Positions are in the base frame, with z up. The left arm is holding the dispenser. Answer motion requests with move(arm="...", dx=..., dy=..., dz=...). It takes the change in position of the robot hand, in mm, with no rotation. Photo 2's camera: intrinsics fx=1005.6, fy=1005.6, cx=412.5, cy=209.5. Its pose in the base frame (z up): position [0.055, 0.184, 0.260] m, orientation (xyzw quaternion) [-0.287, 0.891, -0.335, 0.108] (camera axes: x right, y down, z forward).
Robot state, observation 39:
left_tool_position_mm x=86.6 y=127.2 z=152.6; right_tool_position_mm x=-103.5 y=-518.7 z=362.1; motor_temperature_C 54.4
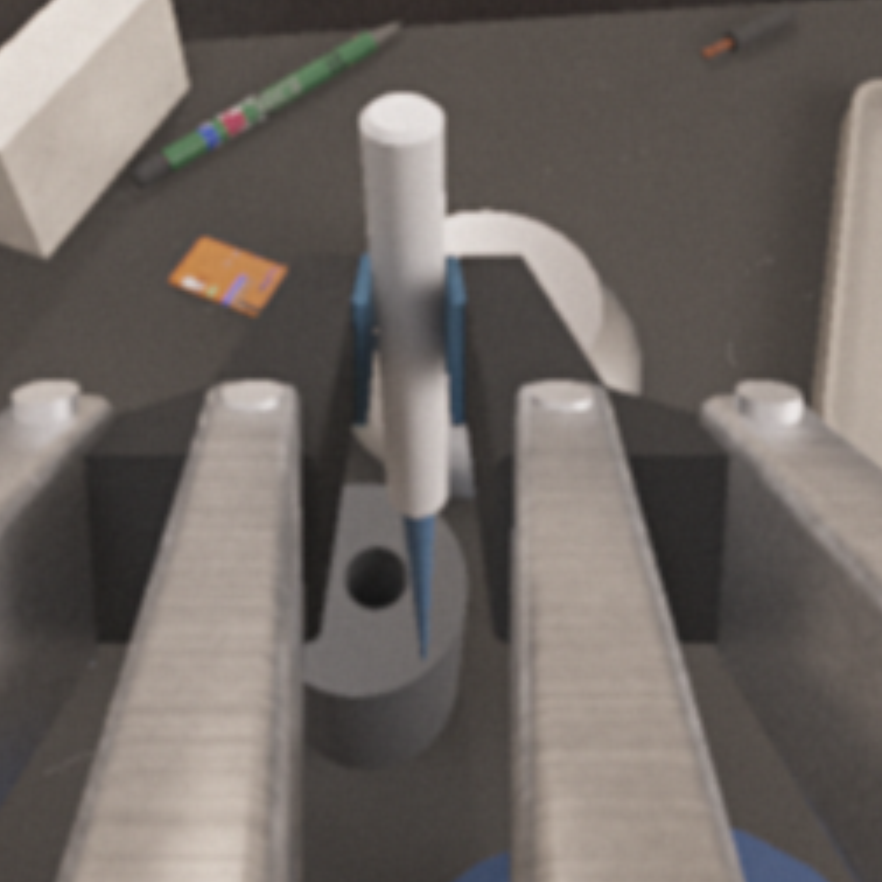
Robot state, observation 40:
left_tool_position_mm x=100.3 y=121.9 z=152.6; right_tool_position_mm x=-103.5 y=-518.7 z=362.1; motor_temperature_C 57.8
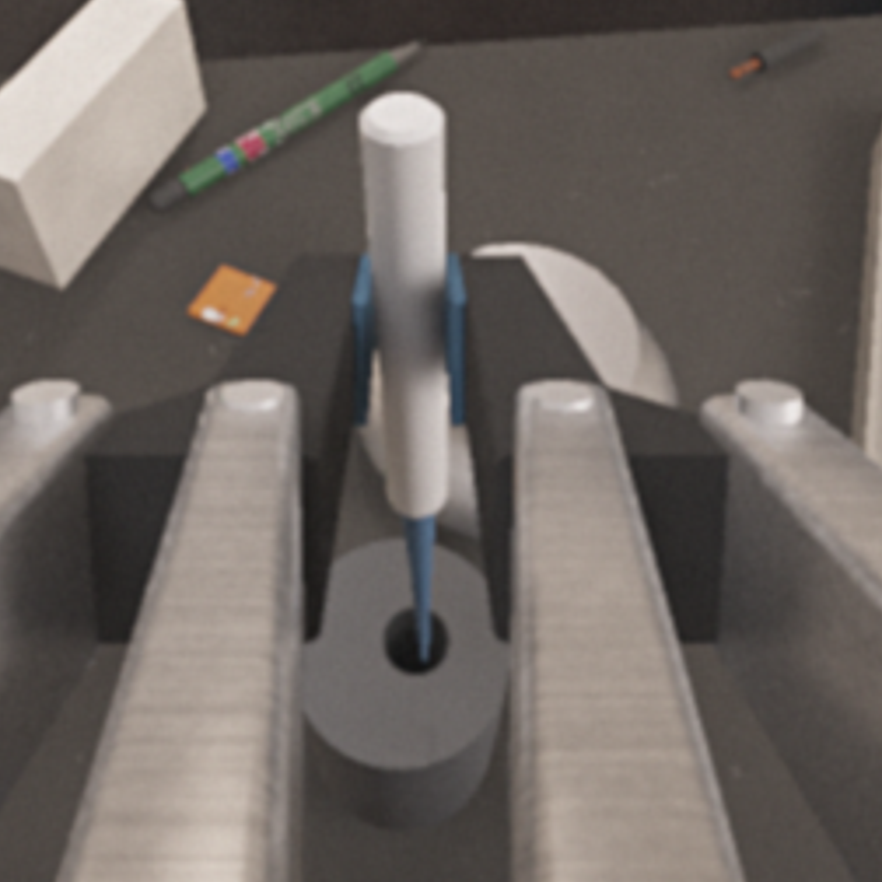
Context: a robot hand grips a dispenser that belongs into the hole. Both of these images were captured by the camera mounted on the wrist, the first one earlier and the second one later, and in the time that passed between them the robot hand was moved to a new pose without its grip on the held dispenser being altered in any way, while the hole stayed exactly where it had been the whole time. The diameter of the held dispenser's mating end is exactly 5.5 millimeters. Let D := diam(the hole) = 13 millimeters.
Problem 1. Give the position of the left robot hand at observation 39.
x=86.6 y=127.2 z=152.6

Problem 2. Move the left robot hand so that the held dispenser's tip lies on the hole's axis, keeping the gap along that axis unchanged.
move(arm="left", dx=4.4, dy=-3.6, dz=0.0)

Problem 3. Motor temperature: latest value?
57.8 C
